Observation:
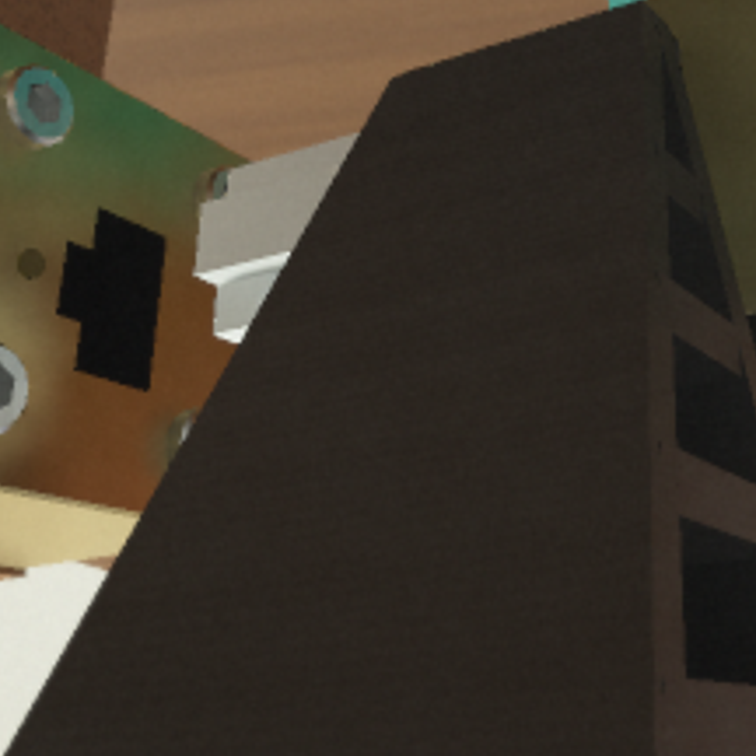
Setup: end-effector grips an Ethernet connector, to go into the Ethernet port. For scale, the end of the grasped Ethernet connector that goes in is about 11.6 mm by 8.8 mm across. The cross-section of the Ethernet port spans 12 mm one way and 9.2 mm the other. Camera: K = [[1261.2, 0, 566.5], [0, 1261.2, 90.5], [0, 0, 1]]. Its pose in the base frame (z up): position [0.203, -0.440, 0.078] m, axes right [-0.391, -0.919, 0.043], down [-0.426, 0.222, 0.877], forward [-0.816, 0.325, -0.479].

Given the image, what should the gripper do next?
It's lined up and straight, so slide it straight in.

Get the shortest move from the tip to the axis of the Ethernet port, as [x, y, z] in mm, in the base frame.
[0.0, 0.0, 0.1]

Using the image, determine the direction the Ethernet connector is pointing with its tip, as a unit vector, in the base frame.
[-0.08, 1.00, 0.00]

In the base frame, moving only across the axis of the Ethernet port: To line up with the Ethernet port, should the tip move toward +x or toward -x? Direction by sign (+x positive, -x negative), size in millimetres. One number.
0.0
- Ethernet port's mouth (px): (123, 299)
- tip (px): (251, 265)
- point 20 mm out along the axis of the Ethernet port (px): (350, 241)
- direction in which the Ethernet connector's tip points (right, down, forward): [-0.89, 0.25, 0.39]
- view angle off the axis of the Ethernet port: 46°
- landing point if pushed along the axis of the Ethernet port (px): (123, 297)
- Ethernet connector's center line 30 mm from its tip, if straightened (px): (650, 162)
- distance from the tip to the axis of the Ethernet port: 0.1 mm
